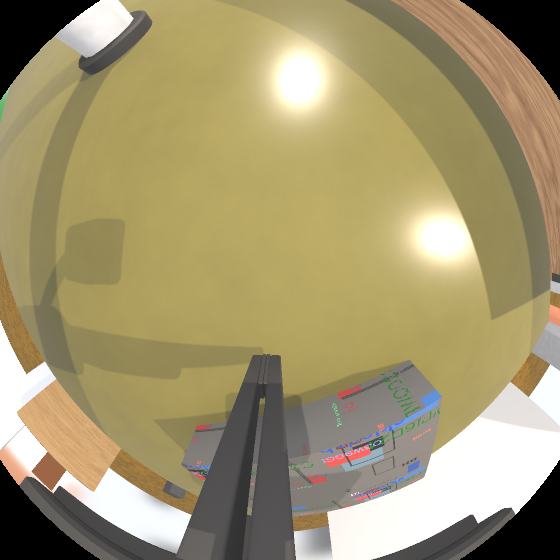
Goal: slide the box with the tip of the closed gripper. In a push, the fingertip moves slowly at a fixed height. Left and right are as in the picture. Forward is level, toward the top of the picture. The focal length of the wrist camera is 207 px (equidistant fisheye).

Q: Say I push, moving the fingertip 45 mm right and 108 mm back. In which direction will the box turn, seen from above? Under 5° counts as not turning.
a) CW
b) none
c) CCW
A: b

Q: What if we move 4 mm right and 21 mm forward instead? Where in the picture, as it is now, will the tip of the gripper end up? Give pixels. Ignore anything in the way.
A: (273, 328)

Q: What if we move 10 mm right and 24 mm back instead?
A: (285, 391)
